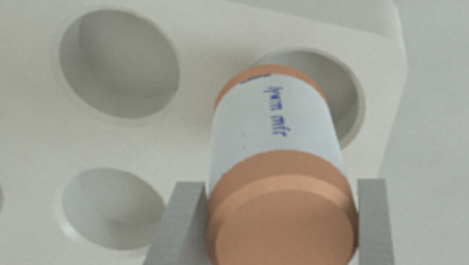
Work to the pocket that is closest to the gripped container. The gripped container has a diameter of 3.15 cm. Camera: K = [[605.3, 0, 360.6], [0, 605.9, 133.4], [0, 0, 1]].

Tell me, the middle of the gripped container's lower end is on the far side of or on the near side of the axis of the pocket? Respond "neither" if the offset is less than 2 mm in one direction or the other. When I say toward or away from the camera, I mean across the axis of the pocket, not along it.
neither
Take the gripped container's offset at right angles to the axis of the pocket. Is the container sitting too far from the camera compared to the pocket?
No
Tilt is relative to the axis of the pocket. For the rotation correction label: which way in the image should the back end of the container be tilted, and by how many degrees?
Left, 9.9°
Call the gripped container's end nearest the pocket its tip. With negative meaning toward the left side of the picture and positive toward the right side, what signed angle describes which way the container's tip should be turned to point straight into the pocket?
+9.9°
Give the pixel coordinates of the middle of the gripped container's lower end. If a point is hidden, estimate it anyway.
(271, 113)
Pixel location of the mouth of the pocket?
(301, 107)
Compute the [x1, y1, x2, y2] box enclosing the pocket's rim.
[243, 53, 358, 155]
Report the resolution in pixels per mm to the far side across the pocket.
3.0
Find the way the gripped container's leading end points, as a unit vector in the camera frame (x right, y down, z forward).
[-0.18, -0.50, 0.85]
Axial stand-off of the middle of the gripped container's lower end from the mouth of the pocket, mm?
9 mm
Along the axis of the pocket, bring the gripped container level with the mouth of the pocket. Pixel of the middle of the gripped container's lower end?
(275, 98)
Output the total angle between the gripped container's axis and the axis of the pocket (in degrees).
10.2
